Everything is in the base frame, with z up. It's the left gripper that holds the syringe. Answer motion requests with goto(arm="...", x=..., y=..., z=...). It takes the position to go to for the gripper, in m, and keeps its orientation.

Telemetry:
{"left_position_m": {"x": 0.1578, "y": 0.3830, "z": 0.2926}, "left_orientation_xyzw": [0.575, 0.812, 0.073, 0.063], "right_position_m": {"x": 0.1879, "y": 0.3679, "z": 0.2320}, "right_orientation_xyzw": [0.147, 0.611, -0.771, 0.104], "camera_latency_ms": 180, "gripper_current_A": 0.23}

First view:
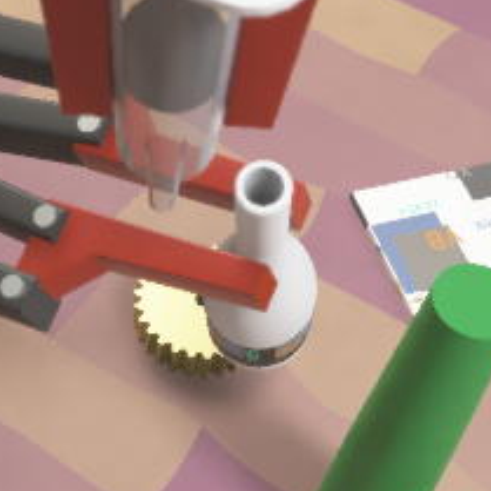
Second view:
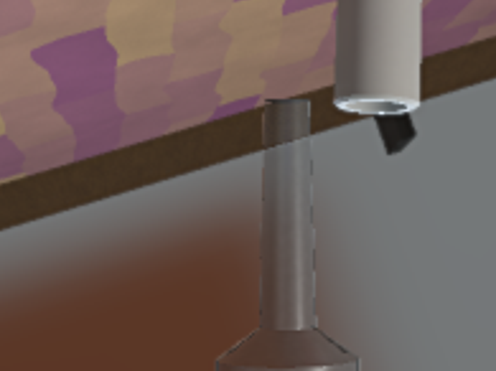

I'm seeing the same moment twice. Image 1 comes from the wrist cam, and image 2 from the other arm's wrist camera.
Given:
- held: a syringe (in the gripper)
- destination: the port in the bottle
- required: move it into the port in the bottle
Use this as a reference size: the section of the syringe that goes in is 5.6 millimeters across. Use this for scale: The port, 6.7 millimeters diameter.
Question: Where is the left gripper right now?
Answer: {"x": 0.1578, "y": 0.3830, "z": 0.2926}
